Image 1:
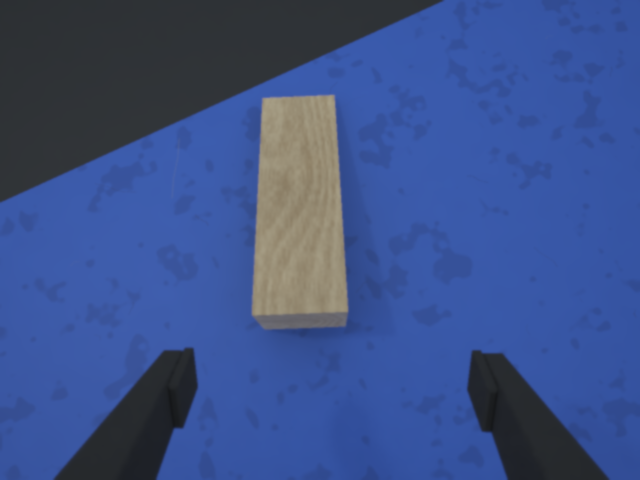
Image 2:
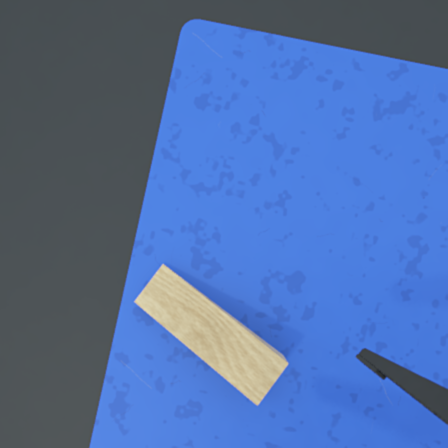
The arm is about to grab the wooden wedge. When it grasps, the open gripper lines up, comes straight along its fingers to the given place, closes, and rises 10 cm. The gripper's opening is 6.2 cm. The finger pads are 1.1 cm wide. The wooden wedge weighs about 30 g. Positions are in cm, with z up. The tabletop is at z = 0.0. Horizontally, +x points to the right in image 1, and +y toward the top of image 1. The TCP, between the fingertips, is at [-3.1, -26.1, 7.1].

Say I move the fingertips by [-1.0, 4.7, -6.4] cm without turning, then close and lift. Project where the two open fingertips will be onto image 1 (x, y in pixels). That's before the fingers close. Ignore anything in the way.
[220, 247] and [389, 248]

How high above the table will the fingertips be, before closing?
0.7 cm

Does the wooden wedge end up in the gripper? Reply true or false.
true

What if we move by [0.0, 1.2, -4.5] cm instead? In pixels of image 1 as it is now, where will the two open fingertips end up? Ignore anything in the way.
[233, 336] and [430, 337]

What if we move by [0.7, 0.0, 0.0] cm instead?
[228, 366] and [501, 369]
